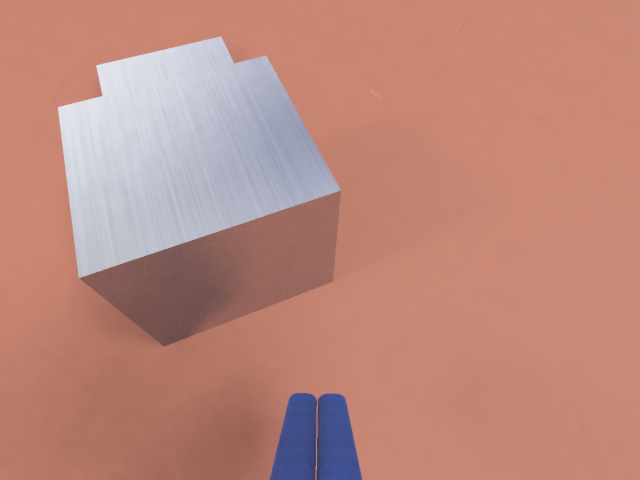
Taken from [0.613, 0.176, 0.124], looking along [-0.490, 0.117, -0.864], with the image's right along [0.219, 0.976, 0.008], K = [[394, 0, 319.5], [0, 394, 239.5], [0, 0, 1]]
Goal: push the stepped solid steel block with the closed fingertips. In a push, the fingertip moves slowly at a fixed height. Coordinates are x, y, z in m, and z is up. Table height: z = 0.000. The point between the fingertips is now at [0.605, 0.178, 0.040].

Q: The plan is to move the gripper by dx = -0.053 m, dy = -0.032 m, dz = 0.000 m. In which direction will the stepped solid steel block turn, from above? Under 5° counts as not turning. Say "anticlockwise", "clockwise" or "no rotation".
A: clockwise
